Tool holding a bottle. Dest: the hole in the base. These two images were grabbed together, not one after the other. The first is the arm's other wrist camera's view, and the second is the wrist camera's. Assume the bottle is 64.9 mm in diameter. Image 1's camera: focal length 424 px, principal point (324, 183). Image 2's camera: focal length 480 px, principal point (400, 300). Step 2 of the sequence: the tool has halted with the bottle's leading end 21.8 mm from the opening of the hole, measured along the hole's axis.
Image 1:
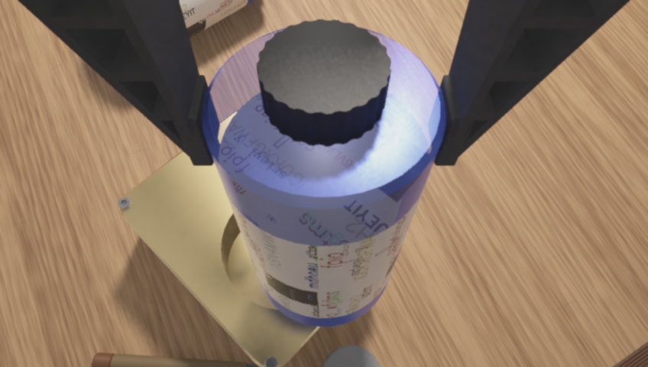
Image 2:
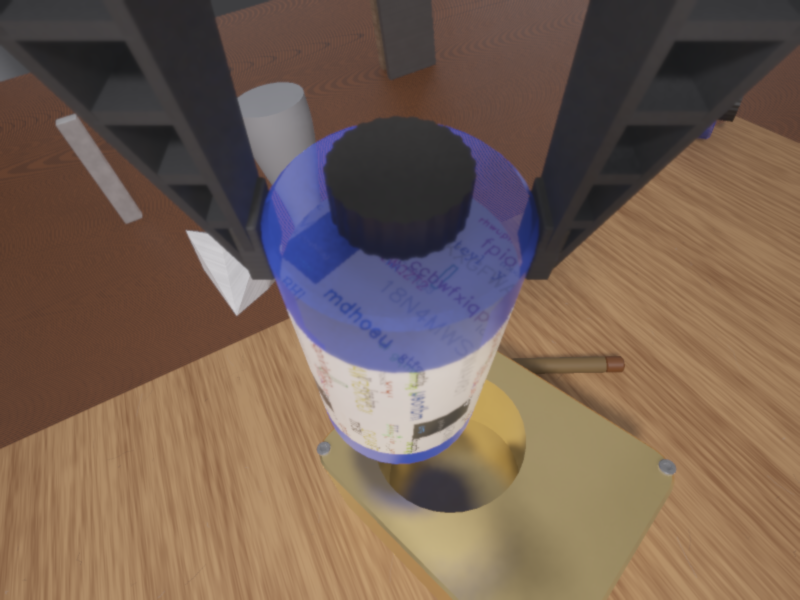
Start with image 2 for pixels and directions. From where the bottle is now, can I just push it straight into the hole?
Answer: No. Swing the bottle's top 6.0° left and 10.7° away from the camera, pivoting on its leading end. Shift the bottle 17.2 mm right and 14.7 mm towards the camera. Then guide it straight in.
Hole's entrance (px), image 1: (284, 245)
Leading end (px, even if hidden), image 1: (324, 260)
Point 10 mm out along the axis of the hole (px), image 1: (285, 240)
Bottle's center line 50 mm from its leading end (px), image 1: (324, 212)
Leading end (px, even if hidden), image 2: (399, 388)
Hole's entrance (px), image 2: (448, 434)
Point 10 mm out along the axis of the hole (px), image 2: (447, 424)
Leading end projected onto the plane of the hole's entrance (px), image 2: (406, 412)
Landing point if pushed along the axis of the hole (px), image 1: (318, 268)
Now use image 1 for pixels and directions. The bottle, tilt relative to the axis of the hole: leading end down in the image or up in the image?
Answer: Down
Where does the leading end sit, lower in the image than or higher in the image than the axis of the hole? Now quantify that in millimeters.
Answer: Lower, 12.2 mm
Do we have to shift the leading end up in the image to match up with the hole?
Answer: Yes
